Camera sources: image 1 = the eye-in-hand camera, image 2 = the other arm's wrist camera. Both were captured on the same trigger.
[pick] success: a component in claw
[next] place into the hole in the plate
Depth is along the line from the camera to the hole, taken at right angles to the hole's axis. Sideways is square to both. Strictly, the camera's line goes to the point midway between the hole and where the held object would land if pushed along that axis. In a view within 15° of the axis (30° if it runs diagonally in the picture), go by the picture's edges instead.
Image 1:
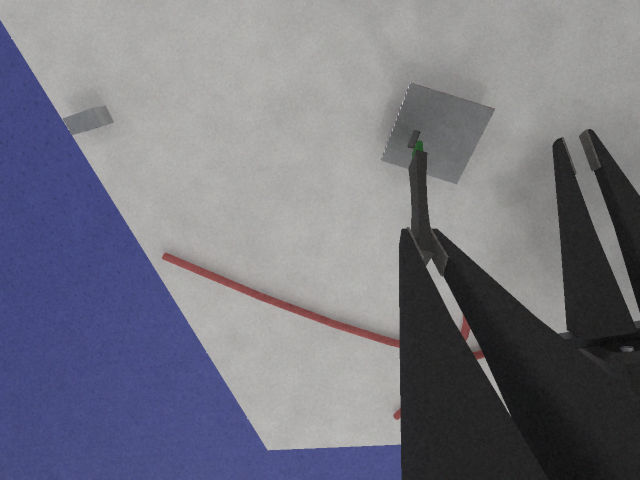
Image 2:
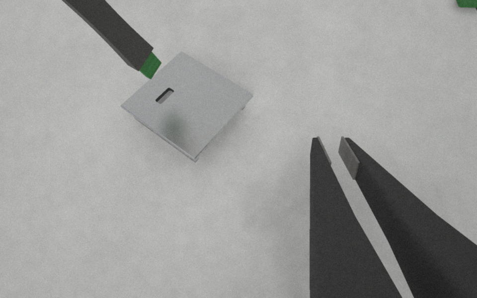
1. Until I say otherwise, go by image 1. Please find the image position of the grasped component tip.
(417, 147)

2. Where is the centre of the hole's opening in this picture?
(413, 139)

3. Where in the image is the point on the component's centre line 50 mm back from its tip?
(419, 203)

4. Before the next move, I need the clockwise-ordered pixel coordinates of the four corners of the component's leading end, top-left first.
(417, 140), (422, 141), (416, 155), (411, 154)

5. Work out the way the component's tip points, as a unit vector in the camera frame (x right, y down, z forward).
[0.19, -0.72, 0.67]

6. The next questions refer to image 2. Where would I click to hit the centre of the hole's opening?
(164, 95)

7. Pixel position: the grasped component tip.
(153, 69)

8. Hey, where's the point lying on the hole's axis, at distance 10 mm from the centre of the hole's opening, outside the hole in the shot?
(160, 83)

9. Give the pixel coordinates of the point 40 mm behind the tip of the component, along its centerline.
(103, 19)

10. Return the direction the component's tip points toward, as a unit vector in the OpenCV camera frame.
[0.16, 0.18, 0.97]

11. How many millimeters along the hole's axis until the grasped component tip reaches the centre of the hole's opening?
21 mm

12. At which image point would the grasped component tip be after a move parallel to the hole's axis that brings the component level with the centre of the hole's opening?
(164, 96)

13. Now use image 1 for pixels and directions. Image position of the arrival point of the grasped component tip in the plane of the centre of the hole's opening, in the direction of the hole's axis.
(413, 140)

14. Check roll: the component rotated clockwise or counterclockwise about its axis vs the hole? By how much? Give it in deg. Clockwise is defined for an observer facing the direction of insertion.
Counterclockwise, 4°

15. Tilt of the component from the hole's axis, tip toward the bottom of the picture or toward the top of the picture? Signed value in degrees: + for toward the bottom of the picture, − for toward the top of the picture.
-18

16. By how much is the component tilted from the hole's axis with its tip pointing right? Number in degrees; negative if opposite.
2

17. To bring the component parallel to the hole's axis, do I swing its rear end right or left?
Right

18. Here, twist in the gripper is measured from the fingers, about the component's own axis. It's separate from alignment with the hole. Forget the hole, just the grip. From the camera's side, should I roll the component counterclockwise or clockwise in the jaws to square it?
counterclockwise

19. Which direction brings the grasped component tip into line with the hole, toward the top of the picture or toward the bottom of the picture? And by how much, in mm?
Up, 1 mm

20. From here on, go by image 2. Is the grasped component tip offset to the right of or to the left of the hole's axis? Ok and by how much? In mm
0 mm

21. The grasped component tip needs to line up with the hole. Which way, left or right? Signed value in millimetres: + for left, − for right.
0
